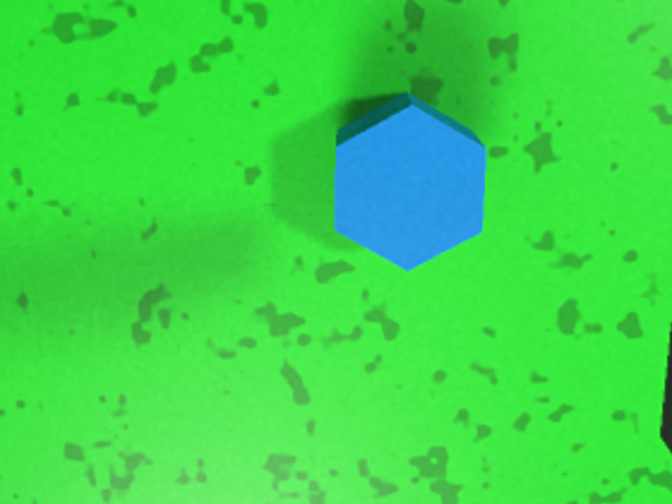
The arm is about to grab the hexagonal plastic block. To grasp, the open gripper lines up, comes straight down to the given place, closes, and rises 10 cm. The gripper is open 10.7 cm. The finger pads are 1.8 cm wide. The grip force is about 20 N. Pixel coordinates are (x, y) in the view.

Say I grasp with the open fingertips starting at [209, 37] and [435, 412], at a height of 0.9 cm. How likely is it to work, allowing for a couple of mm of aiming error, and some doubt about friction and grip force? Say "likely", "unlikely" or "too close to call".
unlikely
